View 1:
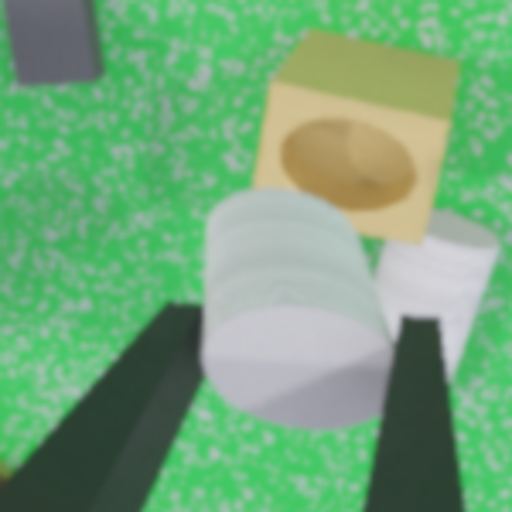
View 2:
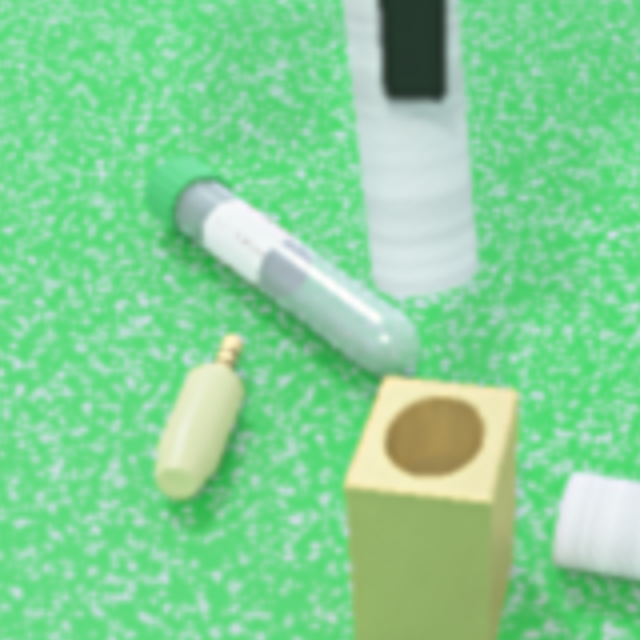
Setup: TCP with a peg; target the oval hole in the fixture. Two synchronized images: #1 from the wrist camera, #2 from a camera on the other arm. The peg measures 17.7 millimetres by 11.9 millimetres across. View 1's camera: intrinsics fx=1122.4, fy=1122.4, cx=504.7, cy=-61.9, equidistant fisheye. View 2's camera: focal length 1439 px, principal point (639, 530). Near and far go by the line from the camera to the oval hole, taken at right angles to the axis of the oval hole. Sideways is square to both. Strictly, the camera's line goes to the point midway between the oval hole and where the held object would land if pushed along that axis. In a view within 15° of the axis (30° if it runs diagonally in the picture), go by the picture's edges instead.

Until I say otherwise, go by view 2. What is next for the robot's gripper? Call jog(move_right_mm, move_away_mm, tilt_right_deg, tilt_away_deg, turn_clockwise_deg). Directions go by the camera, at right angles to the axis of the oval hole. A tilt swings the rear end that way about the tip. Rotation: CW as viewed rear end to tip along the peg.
jog(0.8, 3.6, 4, -14, -4)
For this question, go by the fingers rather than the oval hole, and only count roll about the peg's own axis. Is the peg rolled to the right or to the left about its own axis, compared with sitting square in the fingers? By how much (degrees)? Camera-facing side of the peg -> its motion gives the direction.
left, 15°
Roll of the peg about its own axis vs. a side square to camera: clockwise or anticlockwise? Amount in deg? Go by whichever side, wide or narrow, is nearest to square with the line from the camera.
clockwise, 17°
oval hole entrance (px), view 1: (346, 167)
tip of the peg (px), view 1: (283, 239)
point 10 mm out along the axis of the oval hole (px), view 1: (336, 194)
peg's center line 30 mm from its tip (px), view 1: (301, 352)
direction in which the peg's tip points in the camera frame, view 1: [-0.24, -0.08, 0.97]
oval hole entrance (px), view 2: (435, 434)
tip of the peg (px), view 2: (426, 274)
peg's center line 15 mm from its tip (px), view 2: (414, 147)
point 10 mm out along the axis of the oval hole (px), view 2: (434, 371)
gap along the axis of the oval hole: 26.4 mm
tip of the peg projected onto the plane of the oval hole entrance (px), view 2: (429, 450)
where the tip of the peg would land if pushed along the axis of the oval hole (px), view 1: (320, 160)
